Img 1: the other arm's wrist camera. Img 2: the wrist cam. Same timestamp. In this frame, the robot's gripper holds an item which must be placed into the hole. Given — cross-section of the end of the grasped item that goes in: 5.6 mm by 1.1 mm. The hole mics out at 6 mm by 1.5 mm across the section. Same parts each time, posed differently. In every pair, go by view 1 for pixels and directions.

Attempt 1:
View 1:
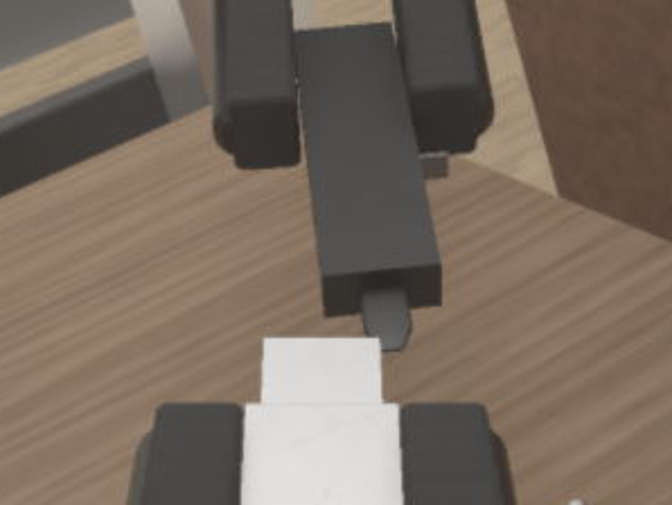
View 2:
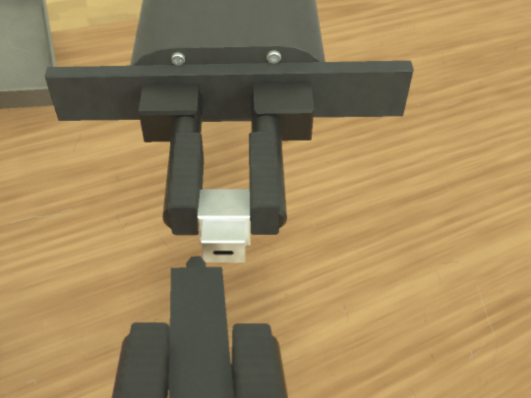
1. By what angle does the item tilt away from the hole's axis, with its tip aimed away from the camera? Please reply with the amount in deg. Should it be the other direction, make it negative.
0
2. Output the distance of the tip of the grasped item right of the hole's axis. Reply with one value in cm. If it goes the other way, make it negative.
0.77
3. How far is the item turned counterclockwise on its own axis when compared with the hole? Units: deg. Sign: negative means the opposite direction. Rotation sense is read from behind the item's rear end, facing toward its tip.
-3
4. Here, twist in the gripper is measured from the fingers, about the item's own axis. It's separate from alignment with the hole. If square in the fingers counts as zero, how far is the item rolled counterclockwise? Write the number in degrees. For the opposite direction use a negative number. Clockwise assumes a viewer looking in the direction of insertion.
0

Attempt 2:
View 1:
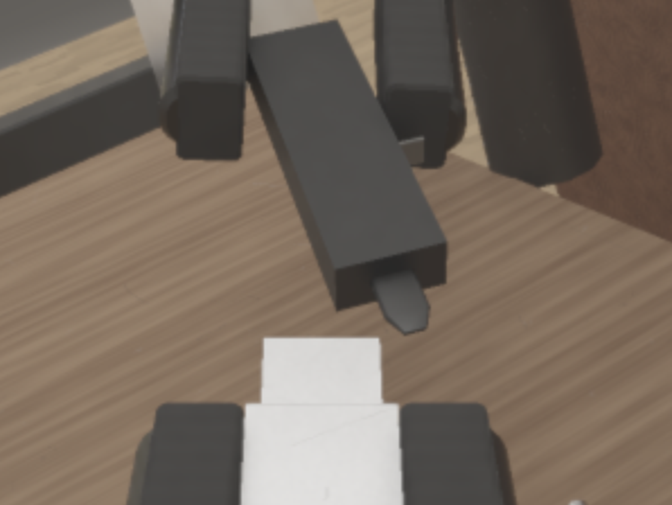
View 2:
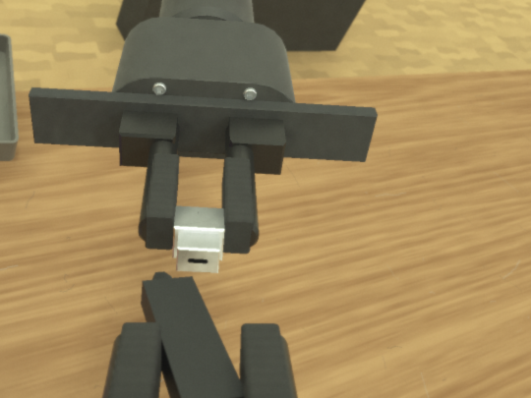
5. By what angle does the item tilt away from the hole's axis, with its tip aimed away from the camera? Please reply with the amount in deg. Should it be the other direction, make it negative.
0
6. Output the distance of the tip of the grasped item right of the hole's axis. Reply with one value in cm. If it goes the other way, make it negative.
1.05
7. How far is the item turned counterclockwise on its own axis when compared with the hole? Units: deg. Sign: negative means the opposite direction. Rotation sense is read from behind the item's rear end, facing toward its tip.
-2
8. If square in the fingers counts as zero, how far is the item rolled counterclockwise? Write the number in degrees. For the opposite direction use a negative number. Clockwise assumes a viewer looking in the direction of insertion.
-5

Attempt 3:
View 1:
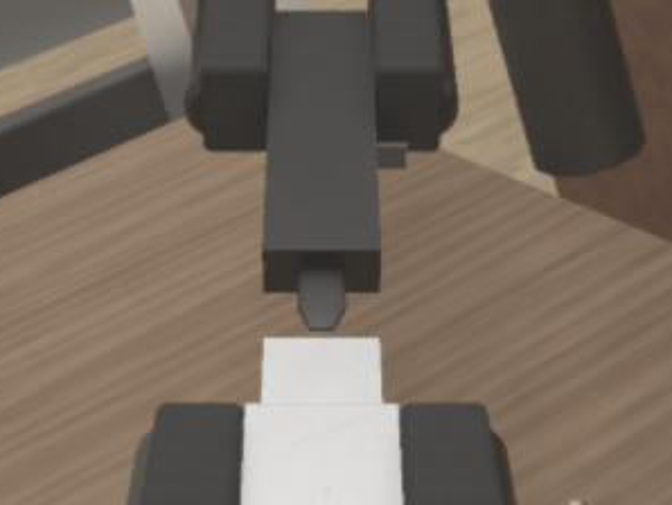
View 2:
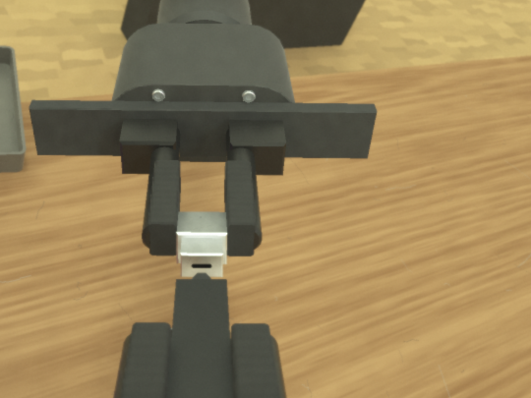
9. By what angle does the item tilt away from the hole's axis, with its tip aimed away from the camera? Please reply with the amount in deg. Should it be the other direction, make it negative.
0
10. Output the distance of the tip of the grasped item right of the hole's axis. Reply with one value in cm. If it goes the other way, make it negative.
0.00
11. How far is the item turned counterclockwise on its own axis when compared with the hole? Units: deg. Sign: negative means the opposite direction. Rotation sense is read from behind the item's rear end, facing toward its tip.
0
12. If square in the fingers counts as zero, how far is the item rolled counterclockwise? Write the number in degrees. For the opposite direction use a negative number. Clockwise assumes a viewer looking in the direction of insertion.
0

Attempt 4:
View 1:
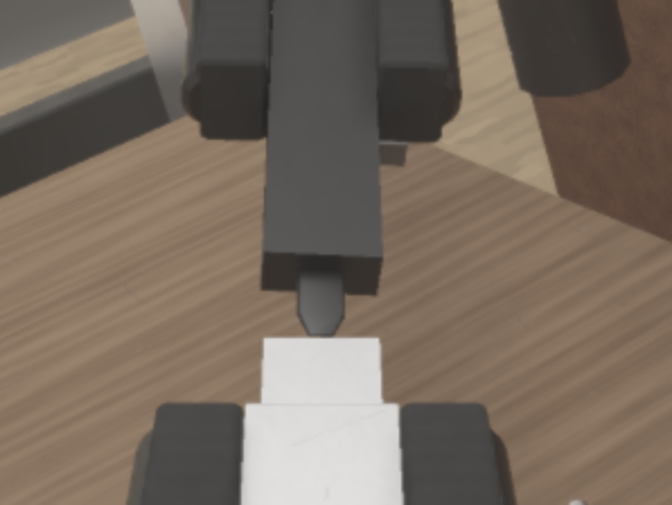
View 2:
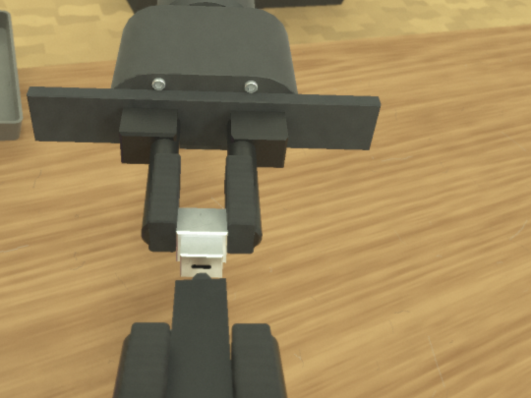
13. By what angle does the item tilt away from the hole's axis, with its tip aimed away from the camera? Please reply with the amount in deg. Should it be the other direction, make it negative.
4
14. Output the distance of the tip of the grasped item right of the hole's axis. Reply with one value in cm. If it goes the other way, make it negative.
-0.01
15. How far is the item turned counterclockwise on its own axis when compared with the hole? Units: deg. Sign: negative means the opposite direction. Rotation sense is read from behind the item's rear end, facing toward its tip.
4
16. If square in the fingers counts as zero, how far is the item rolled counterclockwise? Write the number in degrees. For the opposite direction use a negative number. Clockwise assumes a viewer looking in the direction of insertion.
3
